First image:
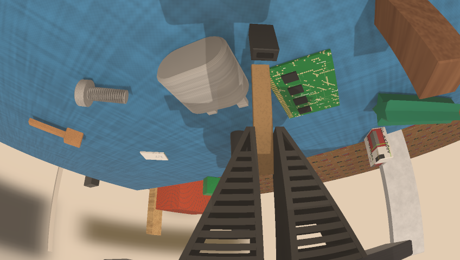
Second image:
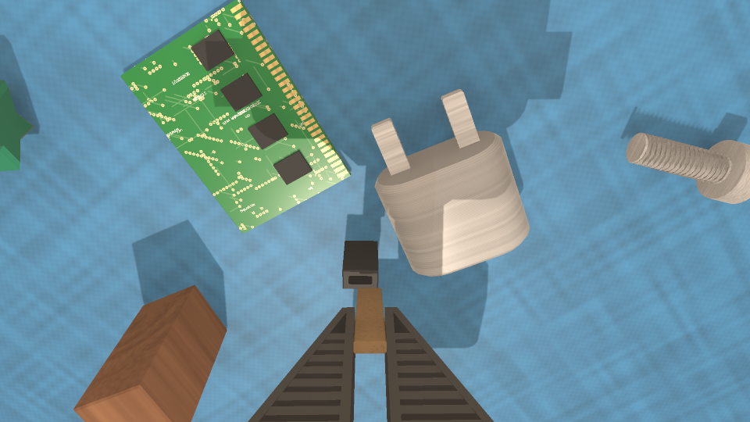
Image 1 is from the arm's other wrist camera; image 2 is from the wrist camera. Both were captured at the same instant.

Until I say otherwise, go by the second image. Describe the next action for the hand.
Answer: Swing the grasped part's back end 19 degrees away from the camera, pivoting on its tip. Shift the grasped part 2.9 mm left. Then push it straight in.
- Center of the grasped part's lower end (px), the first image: [260, 66]
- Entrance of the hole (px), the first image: [265, 55]
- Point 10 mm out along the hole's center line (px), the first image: [267, 71]
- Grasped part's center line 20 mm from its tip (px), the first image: [262, 112]
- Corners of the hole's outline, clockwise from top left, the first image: [256, 52], [274, 53], [273, 58], [256, 57]
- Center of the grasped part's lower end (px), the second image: [369, 292]
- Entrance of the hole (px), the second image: [360, 280]
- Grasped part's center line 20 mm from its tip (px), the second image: [369, 313]
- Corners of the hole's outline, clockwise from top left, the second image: [348, 275], [372, 276], [372, 284], [348, 284]
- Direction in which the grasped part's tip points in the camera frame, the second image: [-0.01, -0.12, 0.99]
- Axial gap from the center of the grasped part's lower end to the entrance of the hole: 6.8 mm
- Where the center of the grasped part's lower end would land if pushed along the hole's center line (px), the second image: [369, 280]
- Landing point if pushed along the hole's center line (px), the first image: [258, 55]
